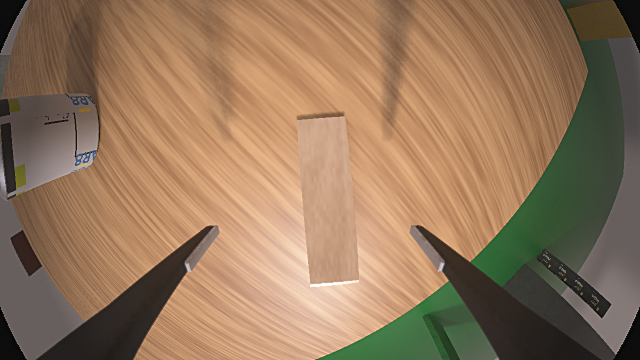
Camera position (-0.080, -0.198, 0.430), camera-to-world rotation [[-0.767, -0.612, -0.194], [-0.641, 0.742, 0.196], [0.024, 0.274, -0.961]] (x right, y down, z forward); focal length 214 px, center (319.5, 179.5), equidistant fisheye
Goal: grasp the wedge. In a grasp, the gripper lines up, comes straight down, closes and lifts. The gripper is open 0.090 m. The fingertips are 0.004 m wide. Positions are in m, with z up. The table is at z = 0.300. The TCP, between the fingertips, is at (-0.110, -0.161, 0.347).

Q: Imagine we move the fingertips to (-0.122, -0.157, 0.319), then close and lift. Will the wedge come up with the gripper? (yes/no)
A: yes
